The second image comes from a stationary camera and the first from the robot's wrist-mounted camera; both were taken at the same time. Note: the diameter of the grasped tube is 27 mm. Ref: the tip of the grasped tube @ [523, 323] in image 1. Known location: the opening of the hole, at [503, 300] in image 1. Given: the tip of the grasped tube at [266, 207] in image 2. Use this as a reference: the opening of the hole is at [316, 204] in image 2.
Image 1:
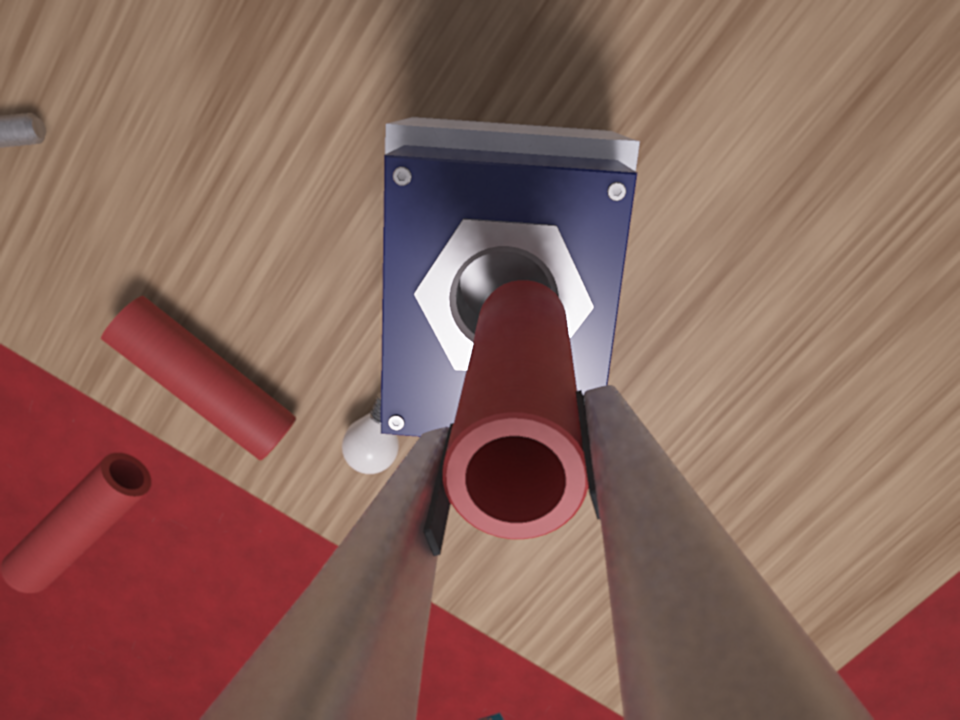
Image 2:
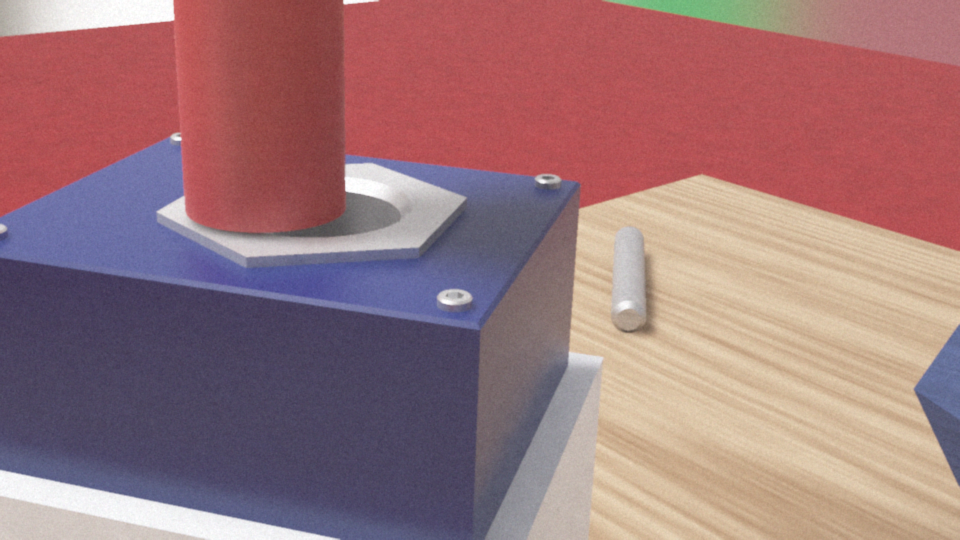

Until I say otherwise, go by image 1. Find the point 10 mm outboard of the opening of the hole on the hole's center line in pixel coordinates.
[503, 310]

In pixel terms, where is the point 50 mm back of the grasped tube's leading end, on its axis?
[519, 390]

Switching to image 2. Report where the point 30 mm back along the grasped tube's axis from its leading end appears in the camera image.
[260, 30]

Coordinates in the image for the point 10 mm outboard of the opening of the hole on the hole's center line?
[315, 149]

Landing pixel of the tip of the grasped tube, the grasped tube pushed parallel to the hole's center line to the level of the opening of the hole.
[266, 211]

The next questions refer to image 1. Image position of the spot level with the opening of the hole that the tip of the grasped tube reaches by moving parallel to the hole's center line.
[523, 322]

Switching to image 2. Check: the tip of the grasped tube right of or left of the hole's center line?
Left

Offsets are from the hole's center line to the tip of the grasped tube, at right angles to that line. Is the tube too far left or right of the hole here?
left

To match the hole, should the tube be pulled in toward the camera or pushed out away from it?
Pushed out

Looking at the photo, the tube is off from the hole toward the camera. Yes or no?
Yes

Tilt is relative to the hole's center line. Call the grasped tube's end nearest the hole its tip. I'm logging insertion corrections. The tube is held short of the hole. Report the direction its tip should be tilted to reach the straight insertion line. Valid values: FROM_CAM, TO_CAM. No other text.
FROM_CAM

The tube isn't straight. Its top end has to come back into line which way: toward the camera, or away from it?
toward
